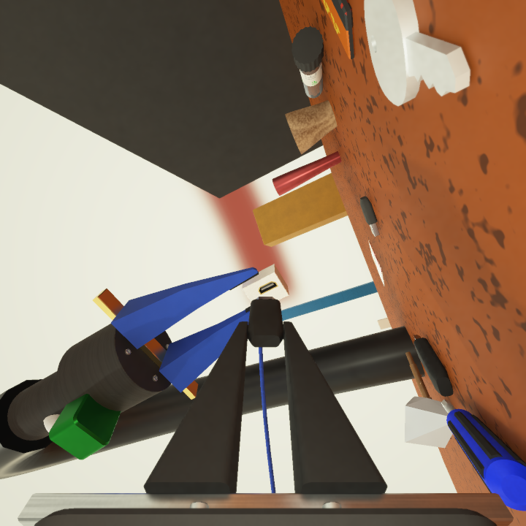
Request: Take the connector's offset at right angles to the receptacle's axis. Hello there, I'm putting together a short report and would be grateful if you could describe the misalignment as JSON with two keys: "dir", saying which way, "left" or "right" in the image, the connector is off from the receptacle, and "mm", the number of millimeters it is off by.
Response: {"dir": "left", "mm": 1.5}

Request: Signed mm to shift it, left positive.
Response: -1.5 mm

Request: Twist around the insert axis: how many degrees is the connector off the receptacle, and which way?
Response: 30°, clockwise

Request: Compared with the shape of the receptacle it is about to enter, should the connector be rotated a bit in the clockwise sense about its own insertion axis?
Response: No

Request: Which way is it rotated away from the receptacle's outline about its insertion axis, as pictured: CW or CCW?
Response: CW

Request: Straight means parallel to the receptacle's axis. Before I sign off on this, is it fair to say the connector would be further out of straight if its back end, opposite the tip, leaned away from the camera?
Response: No

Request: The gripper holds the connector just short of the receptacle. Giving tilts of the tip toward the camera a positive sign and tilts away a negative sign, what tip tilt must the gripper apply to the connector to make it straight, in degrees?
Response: +6°

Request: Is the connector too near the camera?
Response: Yes

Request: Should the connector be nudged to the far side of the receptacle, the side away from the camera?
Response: Yes
